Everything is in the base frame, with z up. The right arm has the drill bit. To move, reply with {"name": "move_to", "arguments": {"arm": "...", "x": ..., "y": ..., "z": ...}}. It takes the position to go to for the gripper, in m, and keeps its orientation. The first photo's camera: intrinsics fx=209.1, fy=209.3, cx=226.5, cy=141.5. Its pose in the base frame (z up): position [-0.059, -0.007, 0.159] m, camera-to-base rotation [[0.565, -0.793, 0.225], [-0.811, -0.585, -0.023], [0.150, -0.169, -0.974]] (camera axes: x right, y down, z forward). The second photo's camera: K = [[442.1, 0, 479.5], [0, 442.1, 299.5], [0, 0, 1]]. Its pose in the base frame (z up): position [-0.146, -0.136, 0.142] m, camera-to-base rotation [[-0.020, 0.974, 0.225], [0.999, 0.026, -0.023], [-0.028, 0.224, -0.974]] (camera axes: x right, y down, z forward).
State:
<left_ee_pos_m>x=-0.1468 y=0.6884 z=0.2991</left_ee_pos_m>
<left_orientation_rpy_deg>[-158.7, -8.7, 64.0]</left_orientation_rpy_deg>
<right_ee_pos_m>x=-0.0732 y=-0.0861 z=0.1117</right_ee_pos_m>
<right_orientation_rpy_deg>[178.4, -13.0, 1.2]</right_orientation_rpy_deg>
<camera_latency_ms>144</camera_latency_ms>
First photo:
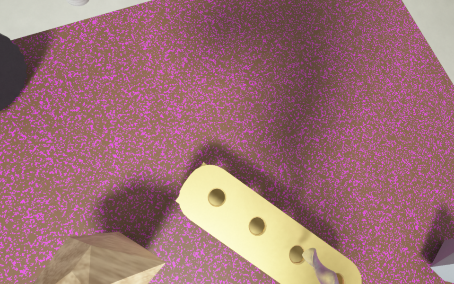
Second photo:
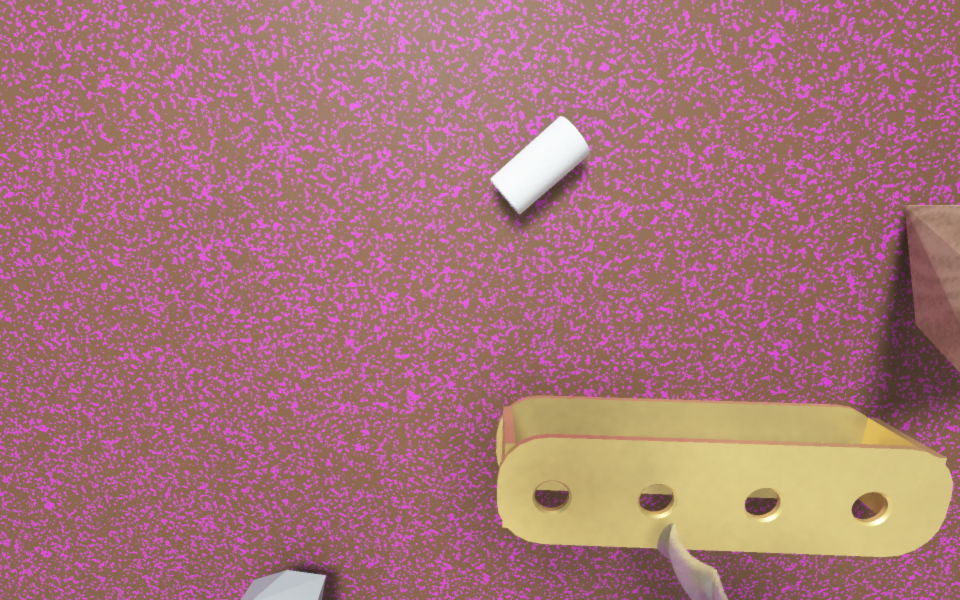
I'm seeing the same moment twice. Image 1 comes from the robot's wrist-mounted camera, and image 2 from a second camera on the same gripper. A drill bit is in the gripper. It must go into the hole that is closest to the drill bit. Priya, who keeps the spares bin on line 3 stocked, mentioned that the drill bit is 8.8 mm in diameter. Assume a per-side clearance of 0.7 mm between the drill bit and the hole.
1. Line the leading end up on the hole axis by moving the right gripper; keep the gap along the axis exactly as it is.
{"name": "move_to", "arguments": {"arm": "right", "x": -0.0780, "y": -0.0861, "z": 0.1117}}

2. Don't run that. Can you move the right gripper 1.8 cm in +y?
{"name": "move_to", "arguments": {"arm": "right", "x": -0.0732, "y": -0.0681, "z": 0.1117}}
